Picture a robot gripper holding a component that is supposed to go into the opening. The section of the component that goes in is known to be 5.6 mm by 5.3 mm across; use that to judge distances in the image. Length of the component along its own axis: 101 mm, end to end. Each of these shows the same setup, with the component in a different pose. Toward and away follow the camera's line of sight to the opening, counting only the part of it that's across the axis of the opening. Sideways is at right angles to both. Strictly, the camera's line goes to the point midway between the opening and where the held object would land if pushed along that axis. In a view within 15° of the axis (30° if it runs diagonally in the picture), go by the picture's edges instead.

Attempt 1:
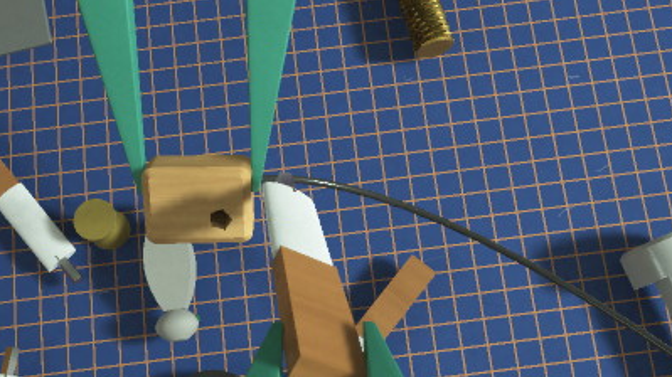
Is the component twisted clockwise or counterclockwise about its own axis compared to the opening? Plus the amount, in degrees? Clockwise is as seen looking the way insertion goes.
Clockwise, 26 degrees

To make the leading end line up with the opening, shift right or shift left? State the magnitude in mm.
Left, 17.5 mm

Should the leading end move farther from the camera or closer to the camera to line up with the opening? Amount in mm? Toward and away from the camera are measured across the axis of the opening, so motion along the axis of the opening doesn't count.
Farther, 14.3 mm

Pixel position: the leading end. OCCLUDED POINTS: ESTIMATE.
(284, 179)

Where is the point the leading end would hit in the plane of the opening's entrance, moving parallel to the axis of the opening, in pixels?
(284, 179)

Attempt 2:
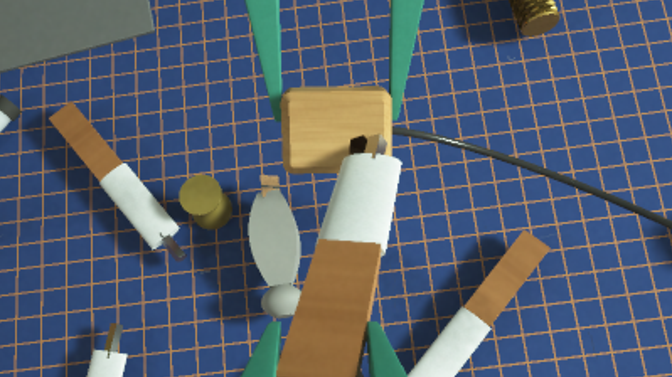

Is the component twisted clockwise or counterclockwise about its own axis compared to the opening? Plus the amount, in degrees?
Clockwise, 1 degree

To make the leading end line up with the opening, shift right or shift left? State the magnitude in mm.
Left, 5.0 mm

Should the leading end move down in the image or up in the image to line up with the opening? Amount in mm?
Down, 1.5 mm

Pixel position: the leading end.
(377, 141)

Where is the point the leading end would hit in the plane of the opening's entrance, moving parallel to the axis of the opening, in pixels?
(377, 141)

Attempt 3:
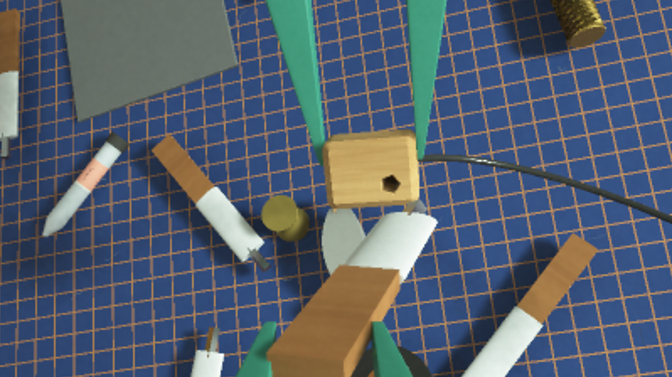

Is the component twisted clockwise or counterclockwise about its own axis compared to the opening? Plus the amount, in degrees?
Clockwise, 4 degrees

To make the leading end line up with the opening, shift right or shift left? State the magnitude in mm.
Left, 9.7 mm

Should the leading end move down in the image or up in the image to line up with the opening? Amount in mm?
Down, 2.0 mm

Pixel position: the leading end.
(417, 208)

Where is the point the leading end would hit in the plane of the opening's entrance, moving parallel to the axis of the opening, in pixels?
(419, 179)

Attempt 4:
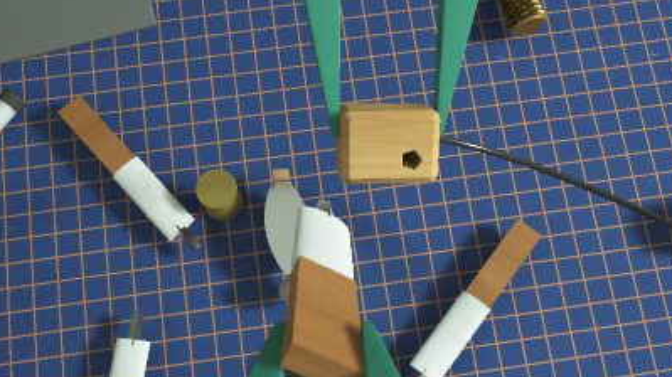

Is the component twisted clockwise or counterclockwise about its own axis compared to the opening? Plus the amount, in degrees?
Clockwise, 26 degrees

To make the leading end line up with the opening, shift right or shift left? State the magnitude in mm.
Right, 30.6 mm

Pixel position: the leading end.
(323, 208)

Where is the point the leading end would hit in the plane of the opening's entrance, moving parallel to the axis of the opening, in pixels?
(318, 192)

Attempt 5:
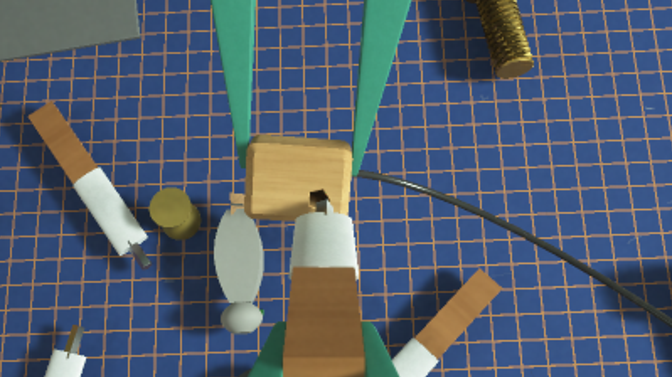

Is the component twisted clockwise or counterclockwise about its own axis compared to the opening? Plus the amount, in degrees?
Counterclockwise, 4 degrees

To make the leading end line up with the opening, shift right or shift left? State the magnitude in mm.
Left, 1.6 mm

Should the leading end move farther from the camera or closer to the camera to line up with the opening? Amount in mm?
Closer, 1.6 mm

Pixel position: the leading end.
(323, 208)

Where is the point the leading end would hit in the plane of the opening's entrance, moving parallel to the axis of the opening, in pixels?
(323, 204)
